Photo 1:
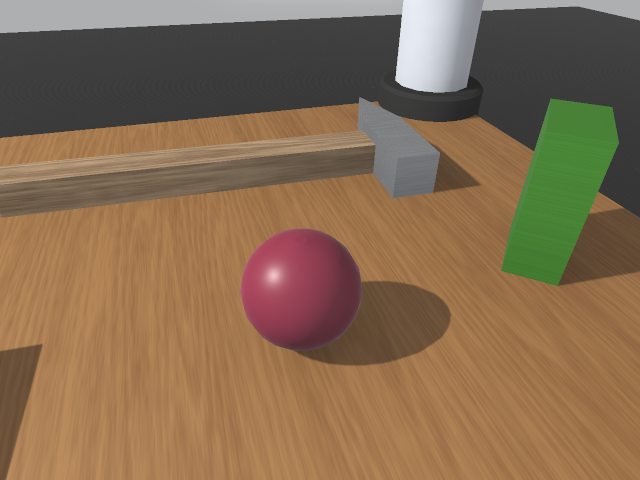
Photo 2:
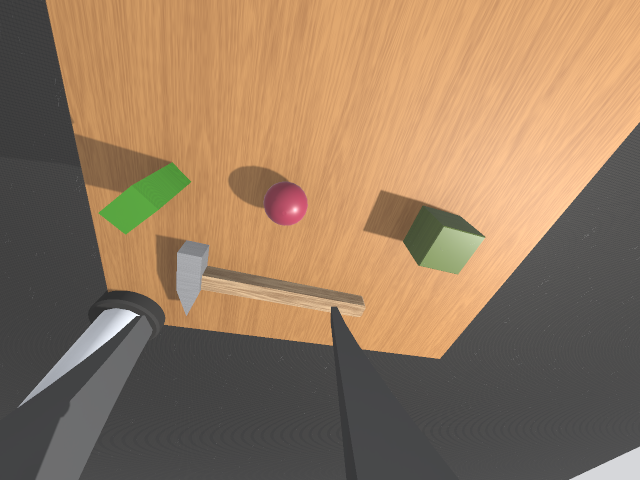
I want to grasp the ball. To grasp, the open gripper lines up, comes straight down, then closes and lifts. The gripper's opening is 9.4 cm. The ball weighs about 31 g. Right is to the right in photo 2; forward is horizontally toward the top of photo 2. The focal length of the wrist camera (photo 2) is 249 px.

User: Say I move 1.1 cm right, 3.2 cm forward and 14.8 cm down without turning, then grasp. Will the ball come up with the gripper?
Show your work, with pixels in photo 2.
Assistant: Open fingertips: (230, 174) and (328, 172)
Their height above the table: 2.8 cm
Way in: clear.
Between the pads: nothing. They close 0.5 cm to the side of it.
Answer: No

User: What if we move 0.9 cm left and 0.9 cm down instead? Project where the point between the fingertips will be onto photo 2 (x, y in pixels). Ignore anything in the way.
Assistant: (228, 305)

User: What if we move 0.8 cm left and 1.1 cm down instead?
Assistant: (231, 303)
